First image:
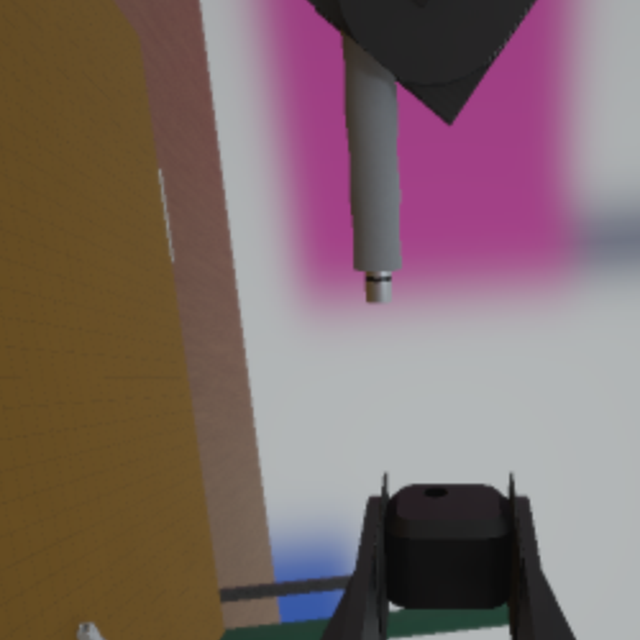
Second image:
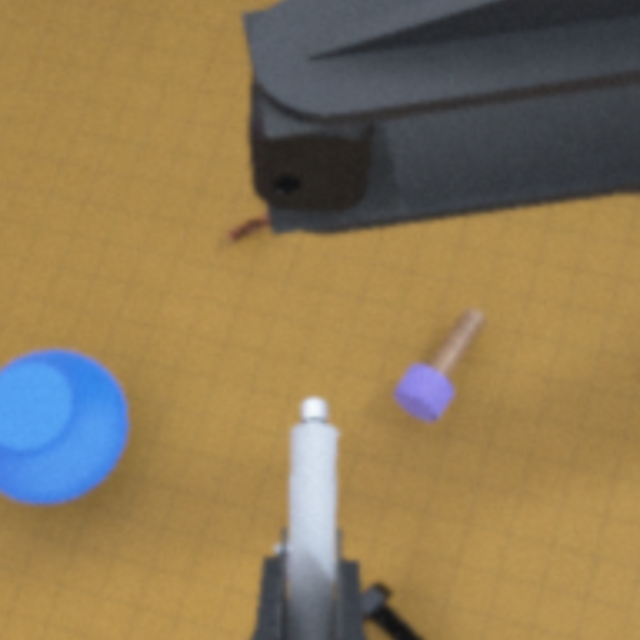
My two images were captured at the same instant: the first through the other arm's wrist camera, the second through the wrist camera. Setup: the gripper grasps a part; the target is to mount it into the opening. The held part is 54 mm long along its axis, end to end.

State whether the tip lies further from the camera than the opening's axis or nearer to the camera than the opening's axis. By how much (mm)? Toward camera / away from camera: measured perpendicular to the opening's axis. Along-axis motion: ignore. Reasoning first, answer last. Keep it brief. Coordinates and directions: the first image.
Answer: The first image: tip at (379, 301), opening at (435, 492)
The second image: tip at (315, 404), opening at (287, 184)
Let g be the gap along the axis, d the offset away from the first image's camera, and s the offset to the right in the first image
s ≈ -8.9 mm
In the first image it looks 30.4 mm out along the axis: 0.91 g + 0.42 d + 0.02 s = 30.4
In the second image it looks 5.9 mm across the axis (right is positive): -0.99 d - 0.1 s = 5.9
Solving: g = 35.9 mm, d = -5.1 mm
Answer: 5.1 mm nearer
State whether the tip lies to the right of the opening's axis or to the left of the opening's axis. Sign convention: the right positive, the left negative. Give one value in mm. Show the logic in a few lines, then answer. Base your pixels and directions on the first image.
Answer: Tip at (379, 301), opening at (435, 492)
Gap along the axis ≈ 36.0 mm
Pushed straight in, it lands at (387, 505)
Its miss has a component of 48.1 px to the left
Scale that way ≈ 5.43 px/mm
Offset = 48.1 / 5.43 = 8.9 mm
Answer: -8.9
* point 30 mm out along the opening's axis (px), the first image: (433, 332)
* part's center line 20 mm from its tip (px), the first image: (373, 162)
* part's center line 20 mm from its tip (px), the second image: (312, 519)
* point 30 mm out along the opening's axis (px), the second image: (281, 345)
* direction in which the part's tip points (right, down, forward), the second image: [0.02, -0.96, 0.28]
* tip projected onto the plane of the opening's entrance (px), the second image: (319, 218)
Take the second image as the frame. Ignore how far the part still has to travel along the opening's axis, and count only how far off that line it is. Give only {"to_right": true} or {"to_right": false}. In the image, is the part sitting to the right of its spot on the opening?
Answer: {"to_right": true}
